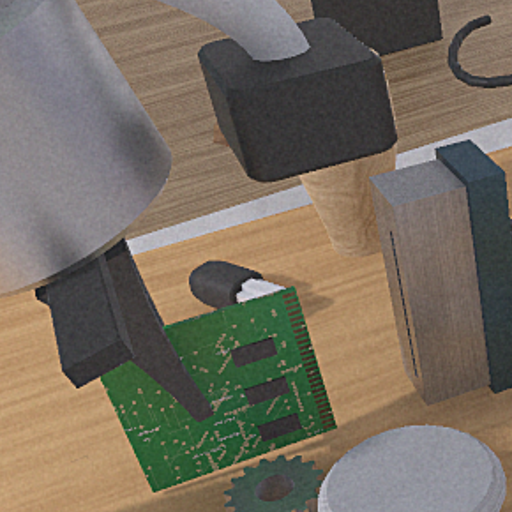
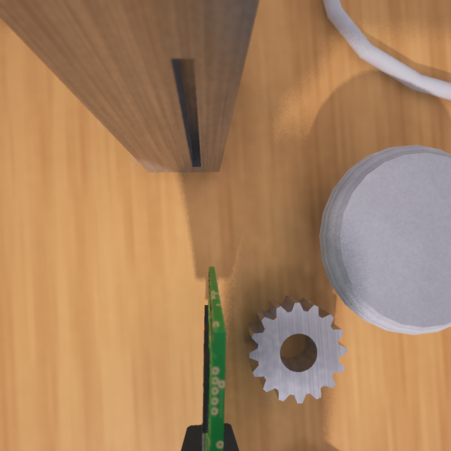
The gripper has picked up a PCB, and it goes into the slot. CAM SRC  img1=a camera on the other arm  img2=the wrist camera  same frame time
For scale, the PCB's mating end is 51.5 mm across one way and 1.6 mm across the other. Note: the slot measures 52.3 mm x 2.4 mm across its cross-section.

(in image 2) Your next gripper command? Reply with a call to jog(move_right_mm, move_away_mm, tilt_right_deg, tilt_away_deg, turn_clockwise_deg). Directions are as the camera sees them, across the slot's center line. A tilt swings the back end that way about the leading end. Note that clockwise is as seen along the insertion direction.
jog(-3.7, -6.0, 2, -2, 0)
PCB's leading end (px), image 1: (316, 360)
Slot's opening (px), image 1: (404, 307)
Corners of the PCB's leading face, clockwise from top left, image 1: (294, 287), (296, 290), (337, 426), (335, 423)
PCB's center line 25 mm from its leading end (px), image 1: (231, 388)
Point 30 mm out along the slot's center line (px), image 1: (307, 338)
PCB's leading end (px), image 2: (214, 285)
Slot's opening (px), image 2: (192, 137)
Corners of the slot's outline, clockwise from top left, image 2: (170, 58), (193, 58), (201, 166), (192, 166)
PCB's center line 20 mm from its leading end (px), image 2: (211, 379)
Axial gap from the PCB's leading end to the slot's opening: 29.3 mm
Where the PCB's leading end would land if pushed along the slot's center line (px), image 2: (211, 146)
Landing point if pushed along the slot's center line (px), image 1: (411, 330)
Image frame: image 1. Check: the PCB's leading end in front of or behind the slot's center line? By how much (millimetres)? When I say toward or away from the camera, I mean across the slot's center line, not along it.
0.4 mm behind
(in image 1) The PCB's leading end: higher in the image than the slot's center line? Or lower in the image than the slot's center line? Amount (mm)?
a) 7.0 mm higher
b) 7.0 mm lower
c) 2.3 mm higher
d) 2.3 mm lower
b
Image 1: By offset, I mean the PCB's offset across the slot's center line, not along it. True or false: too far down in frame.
True
